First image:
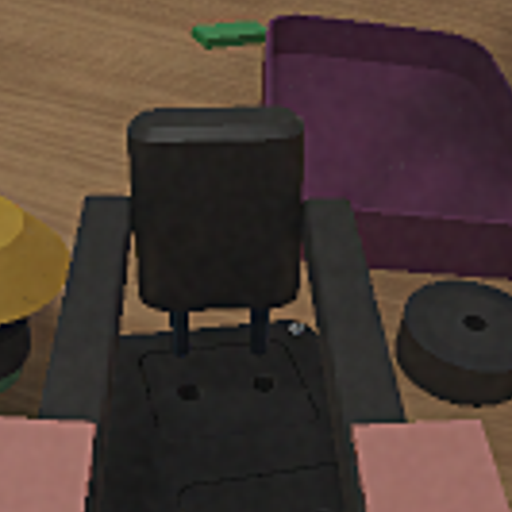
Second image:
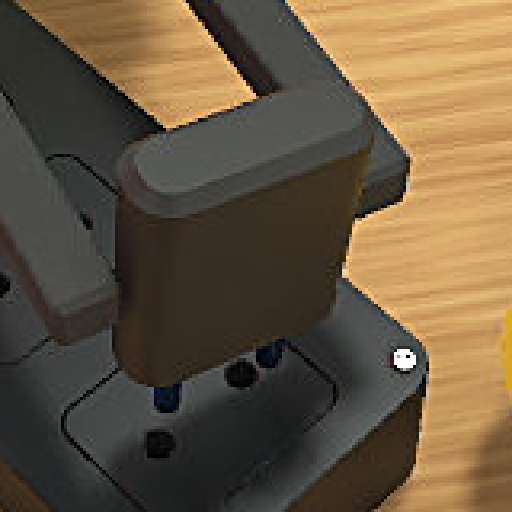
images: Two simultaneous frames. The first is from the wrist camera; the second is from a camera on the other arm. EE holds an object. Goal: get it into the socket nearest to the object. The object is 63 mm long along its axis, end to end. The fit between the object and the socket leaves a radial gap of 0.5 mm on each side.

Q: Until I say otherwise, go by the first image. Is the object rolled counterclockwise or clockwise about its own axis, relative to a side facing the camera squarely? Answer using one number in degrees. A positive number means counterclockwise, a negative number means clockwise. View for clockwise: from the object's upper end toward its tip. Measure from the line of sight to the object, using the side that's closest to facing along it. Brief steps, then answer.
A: Across its tip, its midline runs from [172, 352] to [267, 350]
Square to the camera, that would run from [172, 352] to [267, 350]
So it's rolled about 0°
Answer: 0

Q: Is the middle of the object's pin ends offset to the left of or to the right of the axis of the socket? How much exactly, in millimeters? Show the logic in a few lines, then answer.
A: Tip at [220, 352], socket at [227, 387]
Gap along the axis ≈ 10.1 mm
Pushed straight in, it lands at [216, 381]
Its miss has a component of 11.9 px left
Scale that way ≈ 4.02 px/mm
Offset = 11.9 / 4.02 = 3.0 mm
Answer: 3.0 mm left

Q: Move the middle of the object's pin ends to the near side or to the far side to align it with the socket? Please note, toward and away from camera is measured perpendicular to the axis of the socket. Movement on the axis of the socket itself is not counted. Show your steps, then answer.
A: The first image: tip at [220, 352], socket at [227, 387]
The second image: tip at [217, 381], socket at [200, 408]
Let g be the gap along the axis, d the offset away from the first image's camera, and s the offset to the right in the first image
s ≈ -3.0 mm
In the first image it looks 8.5 mm out along the axis: 0.72 g + 0.7 d + 0.01 s = 8.5
In the second image it looks 4.0 mm out along the axis: 0.48 g - 0.84 d - 0.23 s = 4.0
Solving: g = 10.1 mm, d = 1.8 mm
Answer: near side

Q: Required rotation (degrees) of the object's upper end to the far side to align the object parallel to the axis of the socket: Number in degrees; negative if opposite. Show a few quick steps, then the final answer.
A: If it were straight, the object would be seen about 48° from end-on
It's seen about 50° from end-on
Its upper end leans 50 - 48 = 2° to the far side, so its tip points to the near side
Answer: -2

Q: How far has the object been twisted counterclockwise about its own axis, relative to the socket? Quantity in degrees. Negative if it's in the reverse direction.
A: -14

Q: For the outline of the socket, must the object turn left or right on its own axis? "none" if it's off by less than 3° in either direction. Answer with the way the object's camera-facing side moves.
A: right
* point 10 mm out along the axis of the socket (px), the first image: [231, 359]
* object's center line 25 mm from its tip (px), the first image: [218, 268]
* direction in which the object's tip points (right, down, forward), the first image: [0.03, 0.93, 0.37]
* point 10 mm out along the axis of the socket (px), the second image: [197, 379]
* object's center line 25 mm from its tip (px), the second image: [229, 296]
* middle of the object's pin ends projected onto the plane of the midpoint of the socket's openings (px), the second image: [220, 410]
